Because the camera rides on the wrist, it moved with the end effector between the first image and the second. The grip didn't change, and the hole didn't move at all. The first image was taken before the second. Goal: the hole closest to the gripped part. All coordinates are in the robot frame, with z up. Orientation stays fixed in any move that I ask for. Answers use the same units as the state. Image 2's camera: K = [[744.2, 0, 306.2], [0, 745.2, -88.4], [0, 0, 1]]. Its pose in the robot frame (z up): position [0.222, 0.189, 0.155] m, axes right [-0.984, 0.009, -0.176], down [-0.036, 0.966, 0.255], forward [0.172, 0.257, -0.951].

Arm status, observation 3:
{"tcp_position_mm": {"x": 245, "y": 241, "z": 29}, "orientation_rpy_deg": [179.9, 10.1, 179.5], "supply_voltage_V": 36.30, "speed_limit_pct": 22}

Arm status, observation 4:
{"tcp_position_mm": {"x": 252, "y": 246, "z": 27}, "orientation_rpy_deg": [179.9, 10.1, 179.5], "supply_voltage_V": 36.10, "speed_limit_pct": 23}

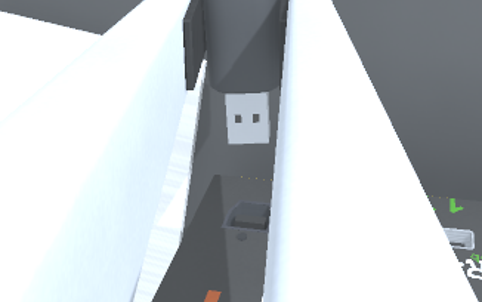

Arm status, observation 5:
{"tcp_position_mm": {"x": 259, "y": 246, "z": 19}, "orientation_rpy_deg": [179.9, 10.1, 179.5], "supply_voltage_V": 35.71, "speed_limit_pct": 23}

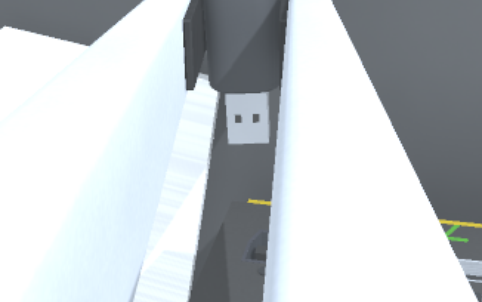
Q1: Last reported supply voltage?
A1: 35.71 V
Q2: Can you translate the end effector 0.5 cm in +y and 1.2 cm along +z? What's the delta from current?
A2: {"x": 0, "y": 5, "z": 12}
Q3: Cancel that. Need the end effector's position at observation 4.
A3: {"x": 252, "y": 246, "z": 27}
